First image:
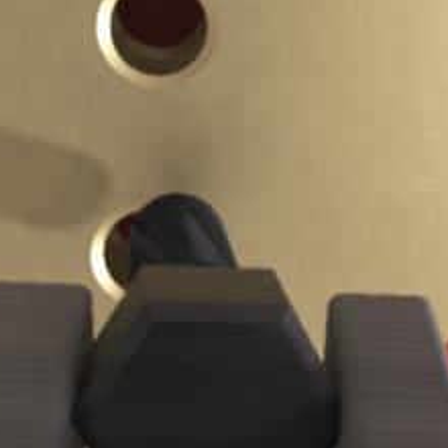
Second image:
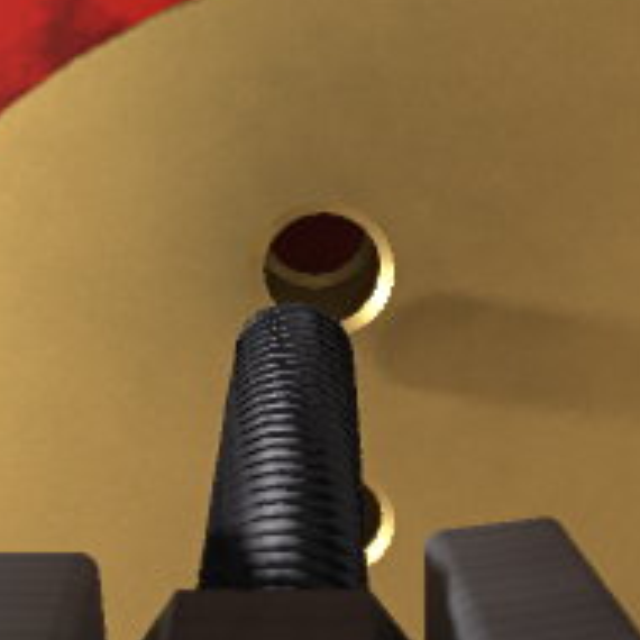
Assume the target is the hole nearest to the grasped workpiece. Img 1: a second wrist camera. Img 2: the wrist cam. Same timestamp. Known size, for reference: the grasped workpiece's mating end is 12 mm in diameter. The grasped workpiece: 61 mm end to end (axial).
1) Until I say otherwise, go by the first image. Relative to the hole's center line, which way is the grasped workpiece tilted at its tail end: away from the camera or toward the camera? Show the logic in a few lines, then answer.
If it were straight, the grasped workpiece would be seen about 19° from end-on
It's seen about 14° from end-on
Its tail end leans 19 - 14 = 5° toward the camera, so its tip points away from the camera
Answer: toward
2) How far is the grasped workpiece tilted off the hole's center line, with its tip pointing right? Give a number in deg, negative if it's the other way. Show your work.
Tip at [176, 237]
50 mm back along its center line: [203, 375]
If it were straight, that would be at [177, 432]
The difference has a component of 24.0 px right
At about 11.85 px/mm, that's 24.0 / 11.85 = 2.0 mm
Its tail end leans asin(2.0 / 50) = 2° that way, so its tip points left
Answer: -2
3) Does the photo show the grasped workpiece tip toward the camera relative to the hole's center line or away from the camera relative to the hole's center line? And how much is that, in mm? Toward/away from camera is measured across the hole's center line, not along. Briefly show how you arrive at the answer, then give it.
The first image: tip at [176, 237], hole at [149, 256]
The second image: tip at [293, 354], hole at [322, 271]
Let g be the gap along the axis, d the offset away from the first image's camera, and s the offset to the right in the first image
s ≈ 3.4 mm
In the first image it looks -2.5 mm out along the axis: 0.34 g + 0.94 d - 0.03 s = -2.5
In the second image it looks 7.7 mm out along the axis: 0.28 g - 0.95 d - 0.11 s = 7.7
Solving: g = 9.1 mm, d = -5.8 mm
Answer: toward, 5.8 mm
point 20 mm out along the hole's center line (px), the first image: [145, 315]
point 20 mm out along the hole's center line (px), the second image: [332, 333]
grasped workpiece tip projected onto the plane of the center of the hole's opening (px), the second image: [292, 325]
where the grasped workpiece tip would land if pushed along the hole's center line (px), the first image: [176, 215]
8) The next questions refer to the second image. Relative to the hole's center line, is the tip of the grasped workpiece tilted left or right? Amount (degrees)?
right, 3°
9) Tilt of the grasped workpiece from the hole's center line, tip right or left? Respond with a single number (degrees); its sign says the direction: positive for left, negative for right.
-3
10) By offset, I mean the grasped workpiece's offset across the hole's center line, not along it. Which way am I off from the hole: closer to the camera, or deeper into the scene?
Deeper into the scene.
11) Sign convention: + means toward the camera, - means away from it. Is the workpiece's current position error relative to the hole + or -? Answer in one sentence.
The error is -.
